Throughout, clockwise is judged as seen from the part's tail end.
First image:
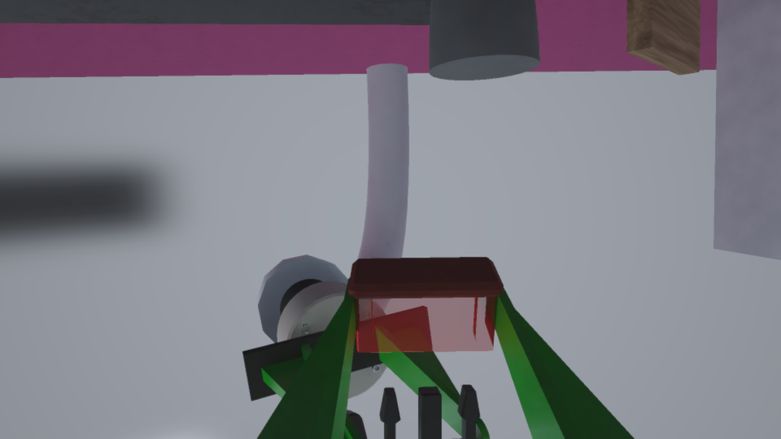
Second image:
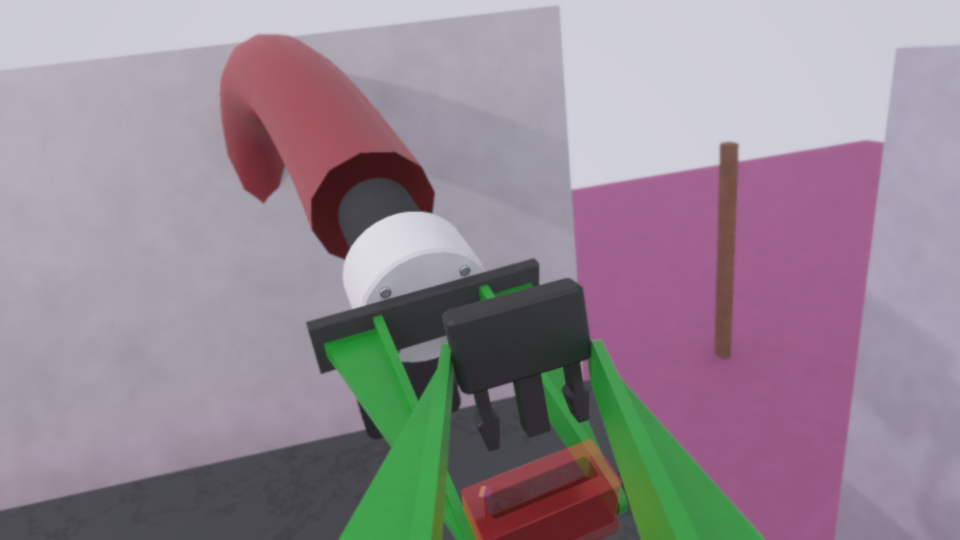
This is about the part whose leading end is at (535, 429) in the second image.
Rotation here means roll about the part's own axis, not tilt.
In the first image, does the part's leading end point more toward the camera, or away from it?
toward
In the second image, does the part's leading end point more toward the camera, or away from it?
away
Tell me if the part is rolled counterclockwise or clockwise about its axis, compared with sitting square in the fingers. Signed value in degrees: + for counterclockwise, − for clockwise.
14
